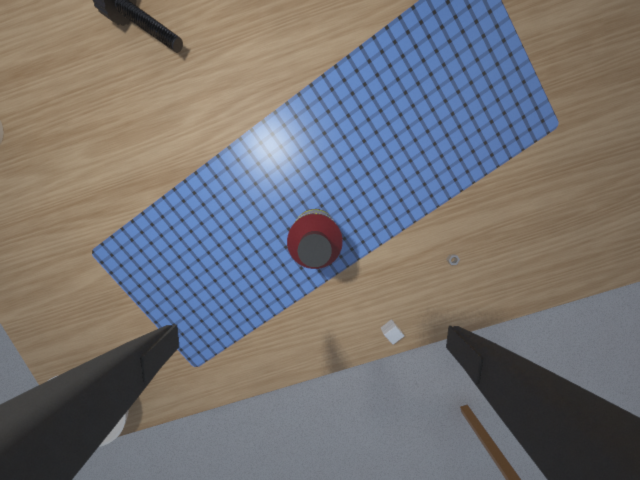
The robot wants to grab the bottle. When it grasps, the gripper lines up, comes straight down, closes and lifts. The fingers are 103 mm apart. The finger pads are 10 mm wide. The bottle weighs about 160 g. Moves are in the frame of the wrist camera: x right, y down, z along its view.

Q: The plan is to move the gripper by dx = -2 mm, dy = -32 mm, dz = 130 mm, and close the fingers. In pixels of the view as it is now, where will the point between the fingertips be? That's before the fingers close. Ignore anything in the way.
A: (314, 245)

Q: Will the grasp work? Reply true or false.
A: true

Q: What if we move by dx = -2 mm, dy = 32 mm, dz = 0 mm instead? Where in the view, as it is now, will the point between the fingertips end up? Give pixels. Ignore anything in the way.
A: (307, 419)

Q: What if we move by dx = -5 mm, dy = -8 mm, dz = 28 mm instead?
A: (306, 297)
